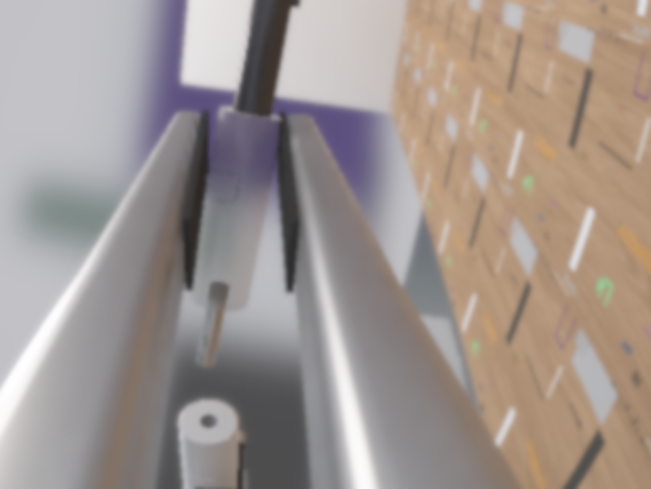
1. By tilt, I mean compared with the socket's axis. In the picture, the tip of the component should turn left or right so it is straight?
right
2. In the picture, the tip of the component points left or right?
left
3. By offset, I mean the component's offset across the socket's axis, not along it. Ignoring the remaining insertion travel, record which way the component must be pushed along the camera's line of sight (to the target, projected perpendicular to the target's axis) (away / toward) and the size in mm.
Away, 5.1 mm
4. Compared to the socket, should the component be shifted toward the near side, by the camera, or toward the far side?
Toward the far side, 5.1 mm.
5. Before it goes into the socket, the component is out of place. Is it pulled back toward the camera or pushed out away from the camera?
Pulled back
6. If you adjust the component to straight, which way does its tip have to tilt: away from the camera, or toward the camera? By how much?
Away from the camera, 18 degrees
